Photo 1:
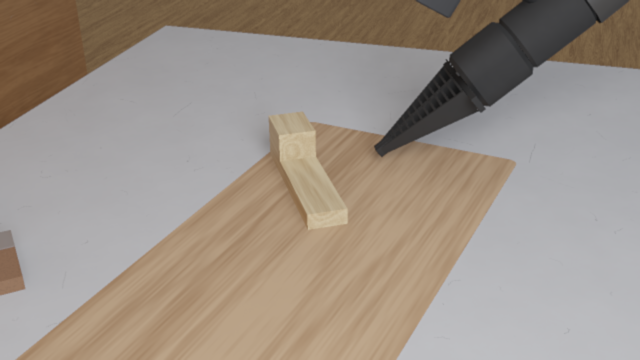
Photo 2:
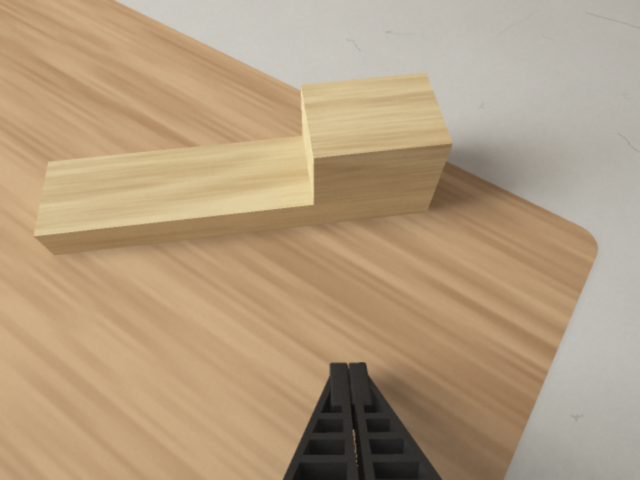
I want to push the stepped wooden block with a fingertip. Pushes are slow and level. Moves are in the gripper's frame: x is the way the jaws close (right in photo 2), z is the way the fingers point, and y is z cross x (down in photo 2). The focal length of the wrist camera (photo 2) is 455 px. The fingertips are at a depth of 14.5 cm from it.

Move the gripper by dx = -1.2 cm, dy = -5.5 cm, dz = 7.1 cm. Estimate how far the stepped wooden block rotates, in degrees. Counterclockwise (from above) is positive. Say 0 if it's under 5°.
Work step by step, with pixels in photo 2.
The push goes from (347, 374) to (310, 156).
In photo 2, it goes mostly up.
The center of mass is at (285, 170). Projected to the push's height, it's at (286, 179).
The push's line passes right of the center of mass.
Pushing up, right of the center of mass, turns it counterclockwise.
Answer: 18

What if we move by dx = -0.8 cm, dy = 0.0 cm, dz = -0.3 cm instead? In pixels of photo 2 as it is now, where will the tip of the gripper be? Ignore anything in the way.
(321, 380)
